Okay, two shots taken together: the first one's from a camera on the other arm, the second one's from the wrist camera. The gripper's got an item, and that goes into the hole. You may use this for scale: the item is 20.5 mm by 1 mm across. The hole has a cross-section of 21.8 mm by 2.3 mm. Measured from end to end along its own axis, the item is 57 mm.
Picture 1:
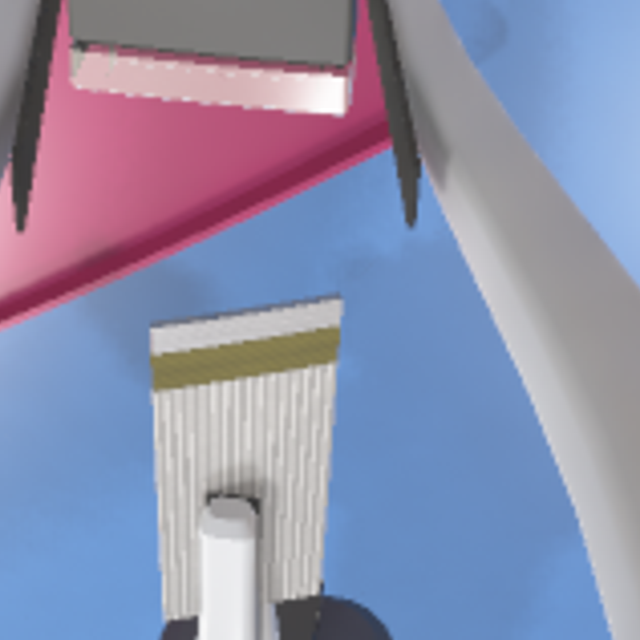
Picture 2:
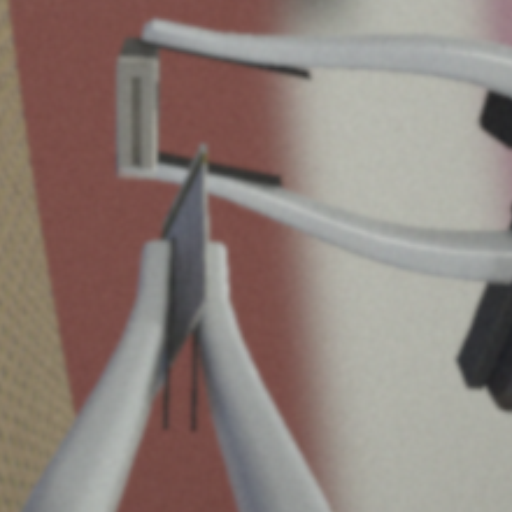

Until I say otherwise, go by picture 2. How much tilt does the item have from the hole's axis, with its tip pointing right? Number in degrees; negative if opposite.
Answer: 0
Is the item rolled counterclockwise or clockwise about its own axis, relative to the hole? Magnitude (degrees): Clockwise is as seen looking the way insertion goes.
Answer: clockwise, 23°
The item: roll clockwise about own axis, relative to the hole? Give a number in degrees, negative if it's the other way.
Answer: 23
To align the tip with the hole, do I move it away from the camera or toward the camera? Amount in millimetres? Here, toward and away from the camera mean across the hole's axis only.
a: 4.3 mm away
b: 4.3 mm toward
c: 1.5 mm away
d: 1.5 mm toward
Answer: b
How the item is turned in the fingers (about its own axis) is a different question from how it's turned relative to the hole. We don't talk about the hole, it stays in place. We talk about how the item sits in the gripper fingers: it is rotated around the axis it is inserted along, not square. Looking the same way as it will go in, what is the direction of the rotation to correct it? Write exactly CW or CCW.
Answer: CCW
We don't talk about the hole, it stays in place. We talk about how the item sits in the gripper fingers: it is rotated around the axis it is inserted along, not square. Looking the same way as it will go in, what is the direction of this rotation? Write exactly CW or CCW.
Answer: CW
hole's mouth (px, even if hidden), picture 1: (214, 80)
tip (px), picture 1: (246, 311)
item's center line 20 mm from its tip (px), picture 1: (245, 432)
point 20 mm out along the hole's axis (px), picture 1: (215, 225)
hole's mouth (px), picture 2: (135, 123)
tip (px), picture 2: (183, 186)
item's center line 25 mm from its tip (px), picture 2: (181, 245)
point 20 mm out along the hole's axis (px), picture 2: (129, 157)
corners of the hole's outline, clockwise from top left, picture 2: (130, 77), (140, 77), (140, 166), (130, 166)
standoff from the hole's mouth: 21.9 mm
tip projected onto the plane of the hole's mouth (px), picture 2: (184, 145)
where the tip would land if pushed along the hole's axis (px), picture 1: (248, 151)
